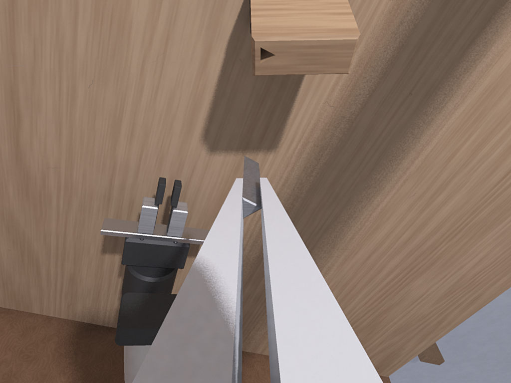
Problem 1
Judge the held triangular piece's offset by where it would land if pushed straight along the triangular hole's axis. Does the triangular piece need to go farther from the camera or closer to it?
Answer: Closer to the camera, by 16.4 mm.
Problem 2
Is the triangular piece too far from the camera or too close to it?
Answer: Too far from the camera, by 16.4 mm.
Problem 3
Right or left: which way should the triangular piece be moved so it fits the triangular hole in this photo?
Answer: right
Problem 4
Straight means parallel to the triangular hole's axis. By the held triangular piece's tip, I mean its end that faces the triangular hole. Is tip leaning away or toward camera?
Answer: away
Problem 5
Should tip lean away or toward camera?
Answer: toward
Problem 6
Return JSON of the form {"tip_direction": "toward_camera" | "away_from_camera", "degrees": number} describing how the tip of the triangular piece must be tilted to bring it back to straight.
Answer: {"tip_direction": "toward_camera", "degrees": 35}
